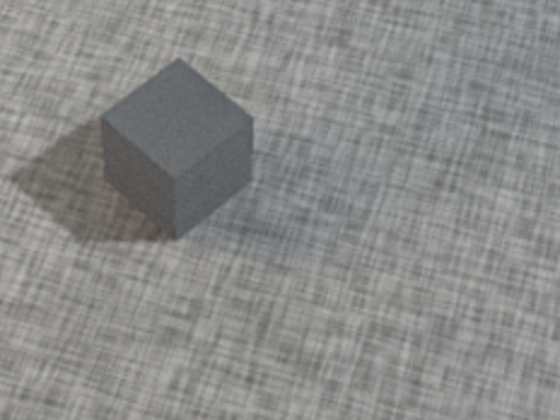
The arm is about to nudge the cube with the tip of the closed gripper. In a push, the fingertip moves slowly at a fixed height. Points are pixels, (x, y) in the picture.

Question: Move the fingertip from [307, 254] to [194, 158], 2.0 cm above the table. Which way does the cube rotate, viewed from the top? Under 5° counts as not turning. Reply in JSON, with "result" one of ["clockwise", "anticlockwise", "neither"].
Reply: {"result": "neither"}
